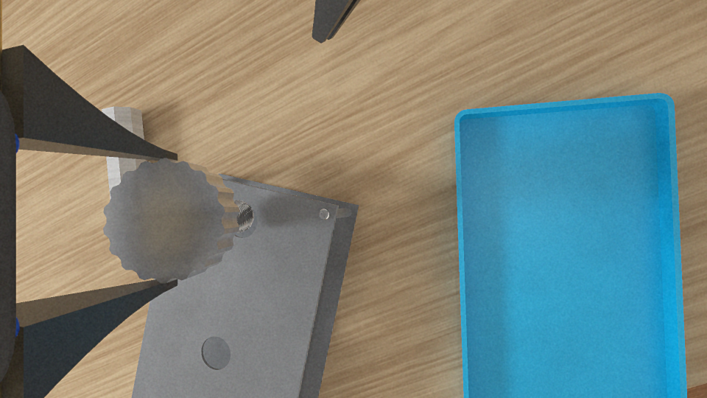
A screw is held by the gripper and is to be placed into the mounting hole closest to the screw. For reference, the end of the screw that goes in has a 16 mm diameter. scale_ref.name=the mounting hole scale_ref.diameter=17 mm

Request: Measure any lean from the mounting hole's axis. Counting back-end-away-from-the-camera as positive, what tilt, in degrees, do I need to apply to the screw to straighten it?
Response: 12 degrees
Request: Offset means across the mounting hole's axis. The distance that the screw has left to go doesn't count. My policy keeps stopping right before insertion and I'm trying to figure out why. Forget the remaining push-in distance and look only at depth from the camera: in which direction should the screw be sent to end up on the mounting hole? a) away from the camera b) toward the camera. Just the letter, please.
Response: a
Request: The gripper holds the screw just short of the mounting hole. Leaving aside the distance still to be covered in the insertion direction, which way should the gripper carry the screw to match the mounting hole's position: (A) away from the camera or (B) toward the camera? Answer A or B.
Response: A
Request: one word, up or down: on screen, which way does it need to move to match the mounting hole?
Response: down
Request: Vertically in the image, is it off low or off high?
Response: High
